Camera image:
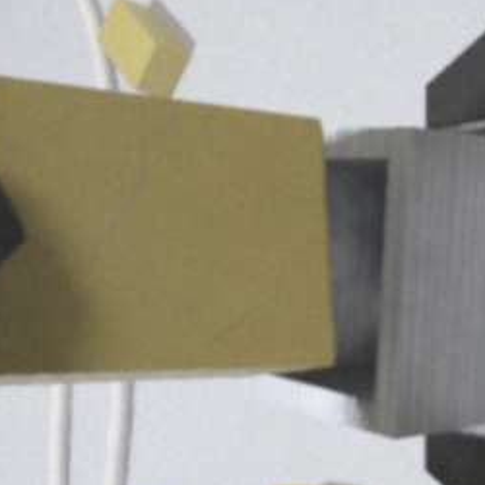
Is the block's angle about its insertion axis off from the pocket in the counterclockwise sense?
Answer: Yes.
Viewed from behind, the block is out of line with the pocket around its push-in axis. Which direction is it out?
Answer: Counterclockwise
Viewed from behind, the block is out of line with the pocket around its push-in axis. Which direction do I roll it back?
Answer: Clockwise
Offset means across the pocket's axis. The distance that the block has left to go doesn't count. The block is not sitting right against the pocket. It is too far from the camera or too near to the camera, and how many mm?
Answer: Too near to the camera, by 2 mm.
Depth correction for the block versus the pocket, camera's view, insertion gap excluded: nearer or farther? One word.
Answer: farther
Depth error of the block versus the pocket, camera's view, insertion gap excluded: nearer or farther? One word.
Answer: nearer
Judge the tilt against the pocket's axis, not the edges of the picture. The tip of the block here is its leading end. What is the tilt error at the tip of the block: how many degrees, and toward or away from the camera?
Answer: 9.0° toward the camera
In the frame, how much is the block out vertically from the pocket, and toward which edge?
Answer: 2 mm, toward the top edge
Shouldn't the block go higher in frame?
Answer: No
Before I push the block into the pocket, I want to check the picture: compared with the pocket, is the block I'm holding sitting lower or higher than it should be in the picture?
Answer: higher
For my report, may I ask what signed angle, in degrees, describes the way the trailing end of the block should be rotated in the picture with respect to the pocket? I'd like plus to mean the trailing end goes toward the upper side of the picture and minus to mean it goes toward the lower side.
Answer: -1.7°
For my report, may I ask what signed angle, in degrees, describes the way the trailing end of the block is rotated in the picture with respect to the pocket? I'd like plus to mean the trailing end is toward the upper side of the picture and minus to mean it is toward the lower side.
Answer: +1.7°
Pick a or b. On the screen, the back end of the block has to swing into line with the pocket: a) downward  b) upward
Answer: a
